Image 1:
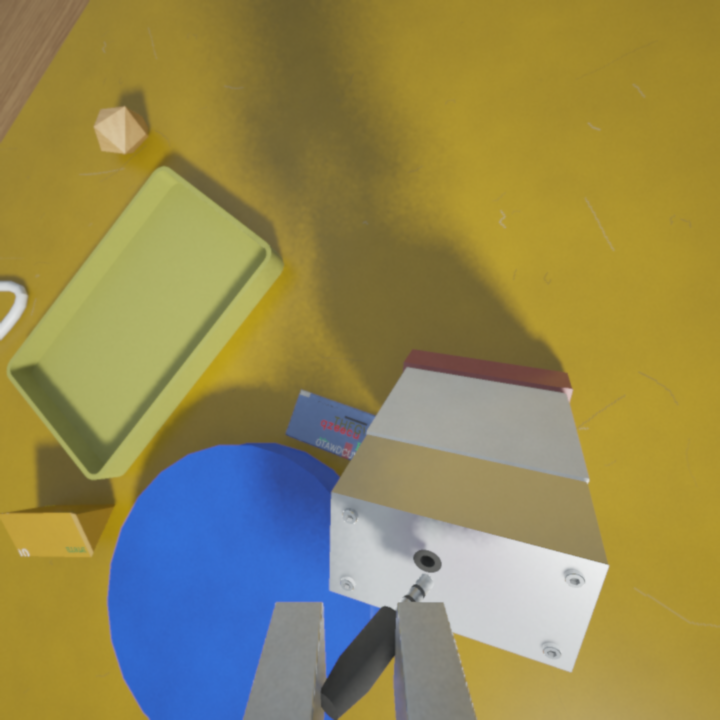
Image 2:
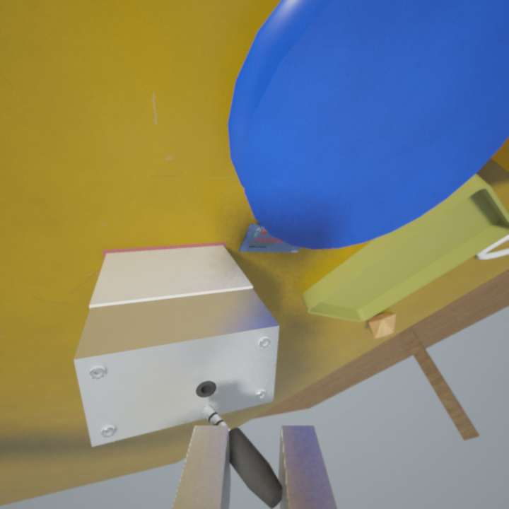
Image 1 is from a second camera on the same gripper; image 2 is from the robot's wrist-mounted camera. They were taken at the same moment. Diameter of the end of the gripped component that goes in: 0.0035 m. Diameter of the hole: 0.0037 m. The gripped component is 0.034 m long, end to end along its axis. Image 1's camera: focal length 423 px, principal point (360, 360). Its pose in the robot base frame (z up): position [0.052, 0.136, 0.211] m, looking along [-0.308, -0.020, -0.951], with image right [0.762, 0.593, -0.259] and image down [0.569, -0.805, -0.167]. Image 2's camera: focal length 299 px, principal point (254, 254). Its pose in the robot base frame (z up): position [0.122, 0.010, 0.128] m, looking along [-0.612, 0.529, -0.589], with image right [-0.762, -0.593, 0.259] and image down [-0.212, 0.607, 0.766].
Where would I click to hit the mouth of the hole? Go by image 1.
(427, 561)

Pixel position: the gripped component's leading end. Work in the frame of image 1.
(428, 578)

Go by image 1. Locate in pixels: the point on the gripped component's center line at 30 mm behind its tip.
(343, 686)

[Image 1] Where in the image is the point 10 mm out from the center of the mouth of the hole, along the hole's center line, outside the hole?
(419, 594)

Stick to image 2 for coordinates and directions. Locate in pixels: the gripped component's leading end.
(206, 408)

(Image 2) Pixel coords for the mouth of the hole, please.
(206, 389)

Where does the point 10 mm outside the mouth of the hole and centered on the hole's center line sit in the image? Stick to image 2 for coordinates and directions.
(211, 412)

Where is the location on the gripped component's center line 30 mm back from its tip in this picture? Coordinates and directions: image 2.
(266, 484)

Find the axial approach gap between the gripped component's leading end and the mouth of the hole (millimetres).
6.5 mm

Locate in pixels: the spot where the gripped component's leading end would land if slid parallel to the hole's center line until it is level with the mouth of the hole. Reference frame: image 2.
(202, 393)

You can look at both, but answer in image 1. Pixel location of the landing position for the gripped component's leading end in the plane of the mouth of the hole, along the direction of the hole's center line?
(433, 557)

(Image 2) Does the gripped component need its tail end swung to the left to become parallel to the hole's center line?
yes

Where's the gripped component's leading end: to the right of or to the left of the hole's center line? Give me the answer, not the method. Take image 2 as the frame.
left

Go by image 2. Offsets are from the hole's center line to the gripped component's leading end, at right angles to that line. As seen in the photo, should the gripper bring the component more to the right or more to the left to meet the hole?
It should bring it more to the right.

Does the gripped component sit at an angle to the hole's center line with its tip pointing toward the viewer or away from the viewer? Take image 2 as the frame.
toward

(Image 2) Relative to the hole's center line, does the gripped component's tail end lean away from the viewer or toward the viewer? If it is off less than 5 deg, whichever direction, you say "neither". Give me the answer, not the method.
neither

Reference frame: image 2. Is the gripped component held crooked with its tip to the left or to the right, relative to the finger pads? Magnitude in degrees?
left, 39 deg

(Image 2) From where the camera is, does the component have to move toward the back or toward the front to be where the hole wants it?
front

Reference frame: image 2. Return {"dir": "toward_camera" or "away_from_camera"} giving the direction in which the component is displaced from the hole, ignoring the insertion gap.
{"dir": "away_from_camera"}

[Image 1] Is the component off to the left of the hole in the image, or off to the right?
It's off to the right.

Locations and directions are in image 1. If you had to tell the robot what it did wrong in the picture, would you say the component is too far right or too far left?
I'd say it's too far right.
